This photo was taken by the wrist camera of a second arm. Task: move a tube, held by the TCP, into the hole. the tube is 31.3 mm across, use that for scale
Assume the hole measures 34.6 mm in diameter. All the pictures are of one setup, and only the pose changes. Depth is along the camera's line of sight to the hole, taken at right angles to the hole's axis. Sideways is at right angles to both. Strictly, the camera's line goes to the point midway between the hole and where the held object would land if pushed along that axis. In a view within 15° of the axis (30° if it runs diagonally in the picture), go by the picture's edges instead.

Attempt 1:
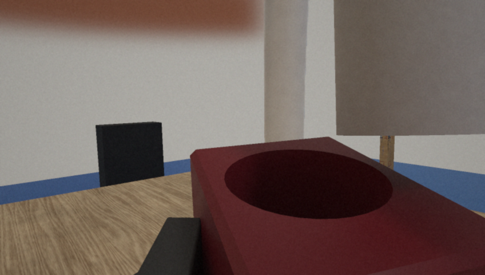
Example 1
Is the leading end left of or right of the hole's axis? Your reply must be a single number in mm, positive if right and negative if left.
21

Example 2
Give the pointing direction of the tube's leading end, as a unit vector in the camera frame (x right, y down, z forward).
[0.03, 1.00, 0.02]

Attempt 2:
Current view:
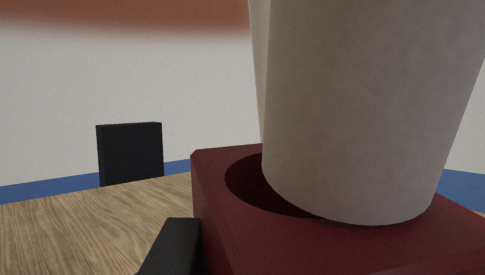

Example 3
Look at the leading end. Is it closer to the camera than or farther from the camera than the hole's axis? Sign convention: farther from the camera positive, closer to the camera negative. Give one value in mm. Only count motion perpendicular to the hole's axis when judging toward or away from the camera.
-4

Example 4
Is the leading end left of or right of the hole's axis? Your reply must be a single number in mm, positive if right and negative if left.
7

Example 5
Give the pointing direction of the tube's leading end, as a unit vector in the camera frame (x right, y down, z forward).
[-0.02, 0.89, 0.46]

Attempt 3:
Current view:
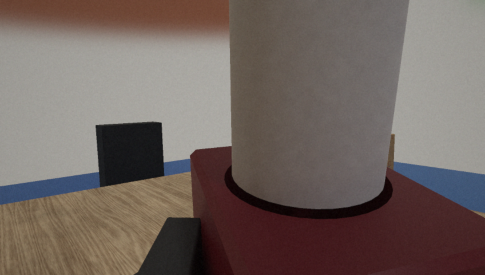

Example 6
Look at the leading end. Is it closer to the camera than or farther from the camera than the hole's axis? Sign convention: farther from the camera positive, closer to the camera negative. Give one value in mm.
0

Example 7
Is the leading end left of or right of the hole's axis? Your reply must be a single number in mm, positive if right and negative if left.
0

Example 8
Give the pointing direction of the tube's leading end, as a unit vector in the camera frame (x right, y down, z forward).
[0.01, 0.96, 0.29]

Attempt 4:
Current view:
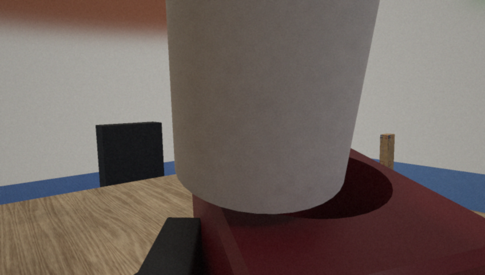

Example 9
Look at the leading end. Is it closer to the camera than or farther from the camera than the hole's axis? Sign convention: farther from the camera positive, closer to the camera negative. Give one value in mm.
-8

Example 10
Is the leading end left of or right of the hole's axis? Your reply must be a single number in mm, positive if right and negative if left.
-9

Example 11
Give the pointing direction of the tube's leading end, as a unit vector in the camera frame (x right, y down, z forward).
[-0.04, 0.91, 0.41]

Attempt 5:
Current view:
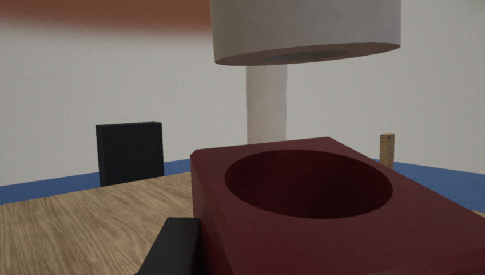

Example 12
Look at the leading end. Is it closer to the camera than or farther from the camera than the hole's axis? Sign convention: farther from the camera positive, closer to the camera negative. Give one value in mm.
-5

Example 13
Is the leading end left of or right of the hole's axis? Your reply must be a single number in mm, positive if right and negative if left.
-2

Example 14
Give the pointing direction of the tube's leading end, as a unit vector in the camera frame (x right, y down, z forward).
[0.07, 0.99, 0.15]

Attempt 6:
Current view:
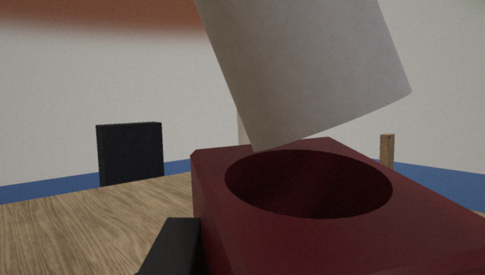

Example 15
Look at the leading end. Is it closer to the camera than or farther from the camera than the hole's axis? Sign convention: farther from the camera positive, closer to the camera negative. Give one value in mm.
-1

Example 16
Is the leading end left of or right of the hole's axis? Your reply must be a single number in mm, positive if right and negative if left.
4

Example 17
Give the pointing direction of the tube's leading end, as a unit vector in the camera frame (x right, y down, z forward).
[0.37, 0.93, 0.02]

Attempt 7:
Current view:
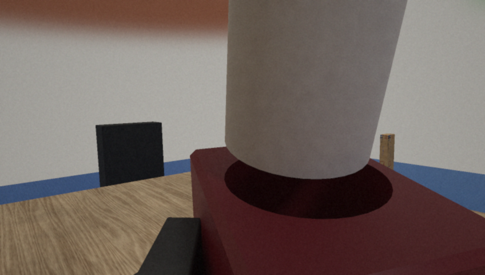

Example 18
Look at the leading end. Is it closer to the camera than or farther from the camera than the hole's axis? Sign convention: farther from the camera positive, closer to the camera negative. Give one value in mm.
4

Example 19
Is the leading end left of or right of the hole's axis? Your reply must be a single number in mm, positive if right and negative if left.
-2

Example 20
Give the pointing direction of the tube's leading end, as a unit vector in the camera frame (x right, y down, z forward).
[-0.05, 0.91, 0.41]

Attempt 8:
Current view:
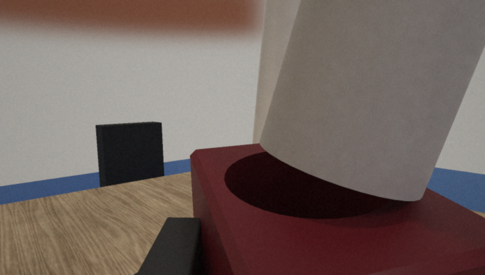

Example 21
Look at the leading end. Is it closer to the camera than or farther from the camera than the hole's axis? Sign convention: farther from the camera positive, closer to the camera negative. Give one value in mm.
-3

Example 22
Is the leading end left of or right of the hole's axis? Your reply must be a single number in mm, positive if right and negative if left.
6

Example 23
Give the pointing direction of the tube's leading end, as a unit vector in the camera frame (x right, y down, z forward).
[-0.27, 0.94, 0.19]
